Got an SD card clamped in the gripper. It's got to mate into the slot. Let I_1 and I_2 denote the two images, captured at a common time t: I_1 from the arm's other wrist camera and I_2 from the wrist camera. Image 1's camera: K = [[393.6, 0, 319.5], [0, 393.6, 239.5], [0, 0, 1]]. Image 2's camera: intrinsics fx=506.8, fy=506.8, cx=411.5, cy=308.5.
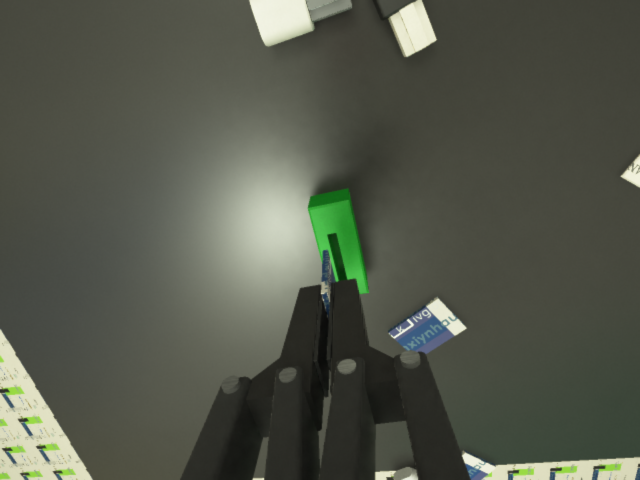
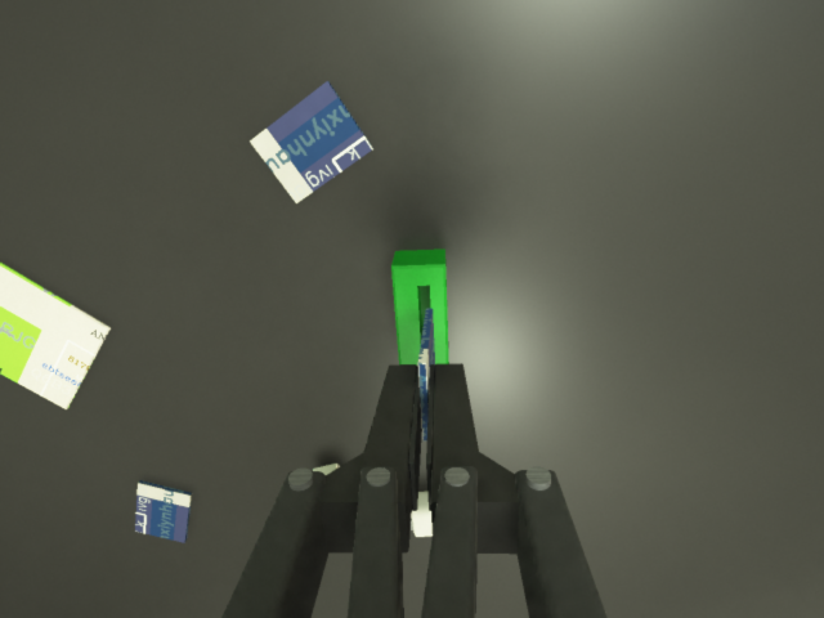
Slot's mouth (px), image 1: (338, 260)
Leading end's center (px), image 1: (331, 275)
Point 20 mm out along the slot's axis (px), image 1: (337, 283)
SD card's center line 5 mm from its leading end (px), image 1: (332, 281)
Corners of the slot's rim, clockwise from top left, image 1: (327, 234), (336, 232), (348, 284), (339, 285)
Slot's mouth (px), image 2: (425, 321)
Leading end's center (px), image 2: (431, 343)
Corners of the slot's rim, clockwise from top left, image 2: (417, 285), (429, 285), (432, 354), (421, 354)
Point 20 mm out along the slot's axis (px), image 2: (423, 350)
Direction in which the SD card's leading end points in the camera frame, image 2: [0.09, -0.42, 0.90]
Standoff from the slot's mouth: 14.1 mm
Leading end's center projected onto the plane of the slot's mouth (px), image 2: (431, 323)
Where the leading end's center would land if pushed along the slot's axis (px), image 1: (332, 259)

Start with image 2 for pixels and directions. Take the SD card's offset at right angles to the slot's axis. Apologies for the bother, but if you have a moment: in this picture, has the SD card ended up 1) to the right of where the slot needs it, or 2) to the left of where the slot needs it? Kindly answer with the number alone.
1
